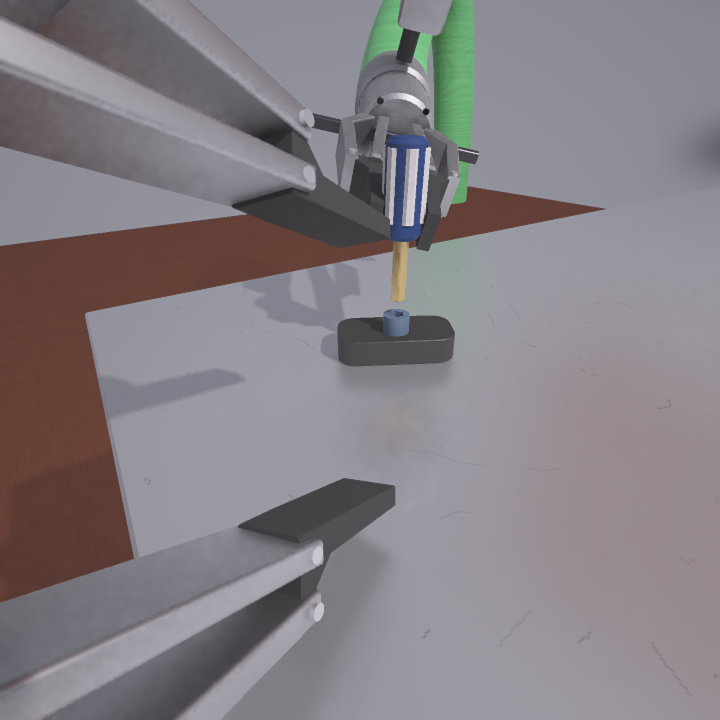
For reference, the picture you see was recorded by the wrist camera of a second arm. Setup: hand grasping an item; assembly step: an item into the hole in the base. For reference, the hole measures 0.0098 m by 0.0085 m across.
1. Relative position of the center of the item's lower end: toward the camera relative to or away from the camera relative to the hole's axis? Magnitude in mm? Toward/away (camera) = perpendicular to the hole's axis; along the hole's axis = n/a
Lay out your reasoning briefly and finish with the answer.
Tip at (397, 299), hole at (396, 314)
Gap along the axis ≈ 9.7 mm
Pushed straight in, it lands at (397, 314)
Its miss has a component of 0.1 px toward the camera
Scale that way ≈ 0.63 px/mm
Offset = 0.1 / 0.63 = 0.2 mm
Final answer: toward, 0.2 mm

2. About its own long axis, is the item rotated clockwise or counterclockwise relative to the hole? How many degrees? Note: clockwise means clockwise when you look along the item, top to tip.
Can't tell exactly from this view: somewhere between 25° clockwise and 8° counterclockwise. I'd look again from closer, or from another side.

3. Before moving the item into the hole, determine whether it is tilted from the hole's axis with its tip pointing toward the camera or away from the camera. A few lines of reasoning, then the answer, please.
If it were straight, the item would be seen about 68° from end-on
It's seen about 67° from end-on
Its top leans 68 - 67 = 1° toward the camera, so its tip points away from the camera
Final answer: away

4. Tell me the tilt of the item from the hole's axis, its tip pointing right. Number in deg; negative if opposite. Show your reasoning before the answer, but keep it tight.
Tip at (397, 299)
50 mm back along its center line: (402, 218)
If it were straight, that would be at (399, 217)
The difference has a component of 2.9 px right
At about 1.77 px/mm, that's 2.9 / 1.77 = 1.6 mm
Its top leans asin(1.6 / 50) = 2° that way, so its tip points left
Final answer: -2
